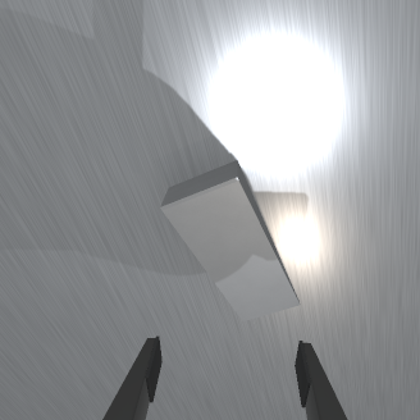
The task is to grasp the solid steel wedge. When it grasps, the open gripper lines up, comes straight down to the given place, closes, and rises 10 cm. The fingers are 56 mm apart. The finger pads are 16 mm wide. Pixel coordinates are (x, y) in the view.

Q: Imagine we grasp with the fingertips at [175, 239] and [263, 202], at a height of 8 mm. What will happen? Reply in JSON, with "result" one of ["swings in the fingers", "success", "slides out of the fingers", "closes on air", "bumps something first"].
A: {"result": "success"}
